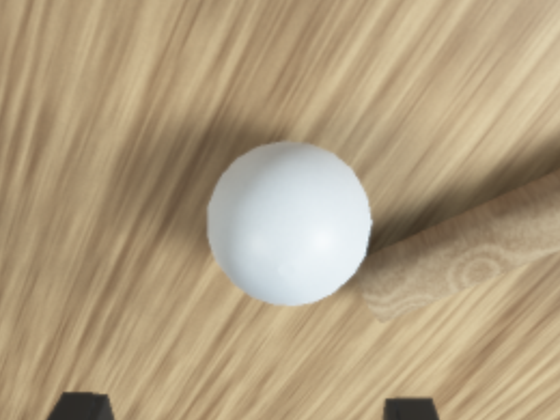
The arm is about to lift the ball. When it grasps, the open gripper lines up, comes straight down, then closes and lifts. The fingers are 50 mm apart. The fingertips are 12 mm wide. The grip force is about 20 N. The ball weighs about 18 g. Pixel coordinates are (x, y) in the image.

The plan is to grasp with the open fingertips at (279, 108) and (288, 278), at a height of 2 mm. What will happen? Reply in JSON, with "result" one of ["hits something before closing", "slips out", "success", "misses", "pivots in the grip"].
{"result": "success"}
